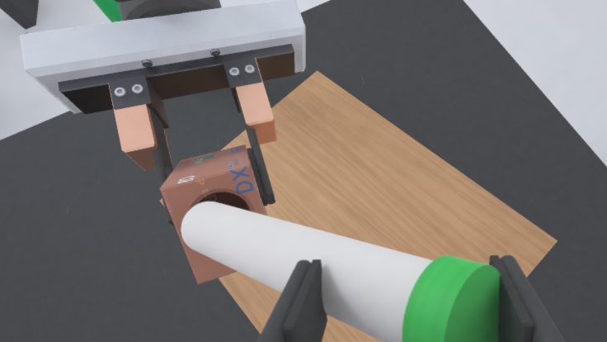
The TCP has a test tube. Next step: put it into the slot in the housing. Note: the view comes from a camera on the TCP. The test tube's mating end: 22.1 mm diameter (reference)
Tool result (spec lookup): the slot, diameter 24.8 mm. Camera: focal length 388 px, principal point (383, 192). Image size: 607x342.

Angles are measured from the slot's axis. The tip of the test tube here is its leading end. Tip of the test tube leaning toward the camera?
No

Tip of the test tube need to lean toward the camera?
Yes

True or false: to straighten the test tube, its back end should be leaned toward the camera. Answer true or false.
false

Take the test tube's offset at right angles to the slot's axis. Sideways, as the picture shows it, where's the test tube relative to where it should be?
Too far left

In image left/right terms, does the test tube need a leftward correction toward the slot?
No

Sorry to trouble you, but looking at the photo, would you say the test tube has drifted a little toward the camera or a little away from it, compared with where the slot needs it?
away

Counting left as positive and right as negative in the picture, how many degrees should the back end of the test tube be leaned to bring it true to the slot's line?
26°
